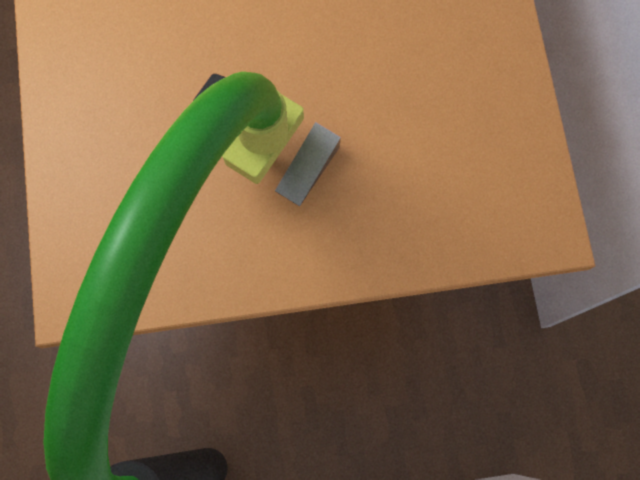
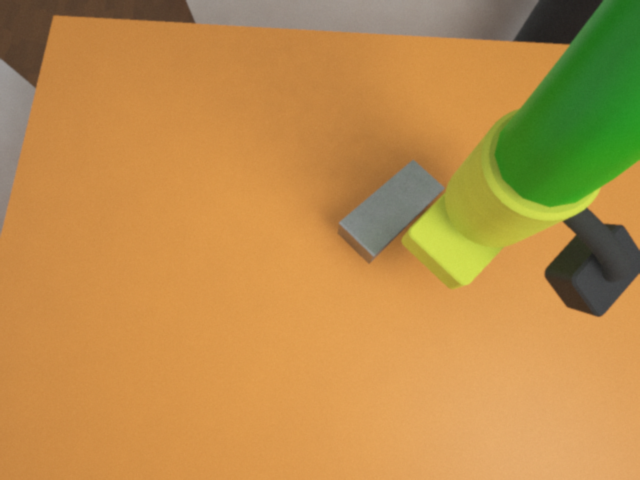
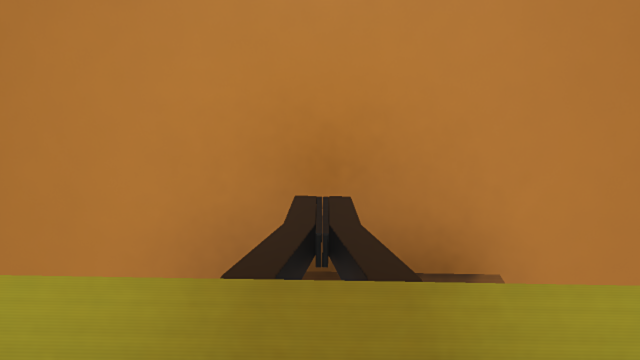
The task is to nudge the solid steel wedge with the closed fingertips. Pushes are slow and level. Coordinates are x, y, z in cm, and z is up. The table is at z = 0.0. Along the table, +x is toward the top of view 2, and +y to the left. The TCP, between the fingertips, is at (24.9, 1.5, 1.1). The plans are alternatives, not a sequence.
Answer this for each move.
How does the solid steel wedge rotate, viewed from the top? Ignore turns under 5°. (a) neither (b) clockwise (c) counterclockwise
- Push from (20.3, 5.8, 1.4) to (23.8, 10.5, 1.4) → b
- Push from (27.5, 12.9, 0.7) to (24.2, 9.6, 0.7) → c
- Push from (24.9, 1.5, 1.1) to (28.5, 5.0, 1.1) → c
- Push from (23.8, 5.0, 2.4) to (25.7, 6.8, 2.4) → a
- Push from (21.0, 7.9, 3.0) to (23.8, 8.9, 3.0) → b
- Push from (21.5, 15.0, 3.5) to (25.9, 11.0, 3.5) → b
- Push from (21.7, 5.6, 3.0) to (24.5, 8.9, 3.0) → b
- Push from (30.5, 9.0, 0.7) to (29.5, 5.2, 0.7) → b
